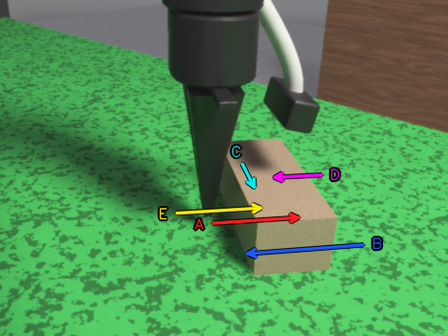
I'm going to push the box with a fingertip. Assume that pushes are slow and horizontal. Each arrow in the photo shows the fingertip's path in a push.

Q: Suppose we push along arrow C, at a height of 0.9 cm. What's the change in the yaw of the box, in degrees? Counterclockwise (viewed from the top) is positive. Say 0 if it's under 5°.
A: 0
